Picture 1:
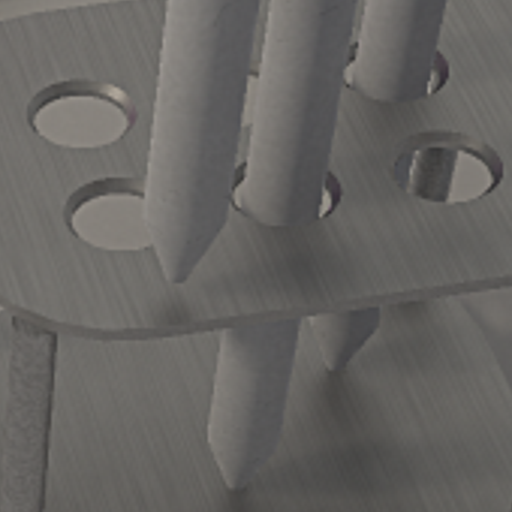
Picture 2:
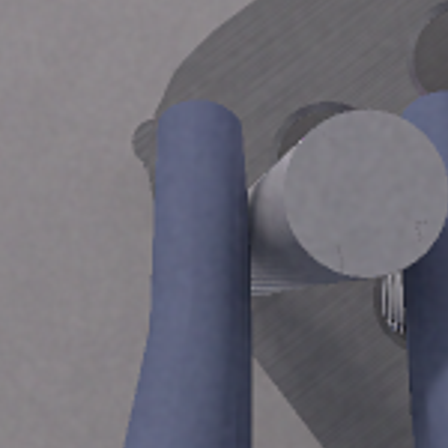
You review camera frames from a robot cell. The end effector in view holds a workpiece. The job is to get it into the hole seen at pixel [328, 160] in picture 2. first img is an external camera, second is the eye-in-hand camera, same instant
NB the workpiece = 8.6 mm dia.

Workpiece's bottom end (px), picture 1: [176, 277]
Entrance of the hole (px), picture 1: [121, 213]
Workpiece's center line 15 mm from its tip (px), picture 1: [193, 153]
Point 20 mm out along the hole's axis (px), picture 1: [136, 55]
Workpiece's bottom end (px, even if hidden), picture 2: [236, 256]
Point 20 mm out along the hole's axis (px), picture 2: [338, 145]
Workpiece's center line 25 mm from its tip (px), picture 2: [255, 247]
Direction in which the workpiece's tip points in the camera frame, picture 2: [-0.12, -0.02, 0.99]
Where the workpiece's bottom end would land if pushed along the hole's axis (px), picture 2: [236, 257]
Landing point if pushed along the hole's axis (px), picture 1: [174, 292]
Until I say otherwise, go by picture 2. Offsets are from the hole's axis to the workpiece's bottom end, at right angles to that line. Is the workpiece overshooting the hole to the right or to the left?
left
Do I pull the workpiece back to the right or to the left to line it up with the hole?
right
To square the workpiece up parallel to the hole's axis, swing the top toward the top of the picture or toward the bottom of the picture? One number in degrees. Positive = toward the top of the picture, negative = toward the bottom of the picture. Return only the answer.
-1
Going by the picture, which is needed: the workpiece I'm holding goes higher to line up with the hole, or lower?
higher
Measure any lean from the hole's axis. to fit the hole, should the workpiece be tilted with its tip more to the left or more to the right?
right
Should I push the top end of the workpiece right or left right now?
Left
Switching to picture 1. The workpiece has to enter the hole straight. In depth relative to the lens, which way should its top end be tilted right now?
Toward the lens
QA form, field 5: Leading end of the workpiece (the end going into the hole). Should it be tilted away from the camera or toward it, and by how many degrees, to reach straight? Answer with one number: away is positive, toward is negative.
4°
